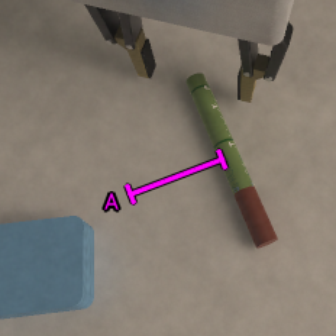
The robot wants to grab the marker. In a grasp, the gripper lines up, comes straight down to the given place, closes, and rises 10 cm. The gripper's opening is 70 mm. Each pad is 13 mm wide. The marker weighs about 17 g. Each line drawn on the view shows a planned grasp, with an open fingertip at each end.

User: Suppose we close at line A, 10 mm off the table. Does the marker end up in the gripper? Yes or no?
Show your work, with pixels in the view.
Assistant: Open fingertips: (130, 194) and (221, 159)
Way in: a finger hits the marker at (232, 160).
Answer: No
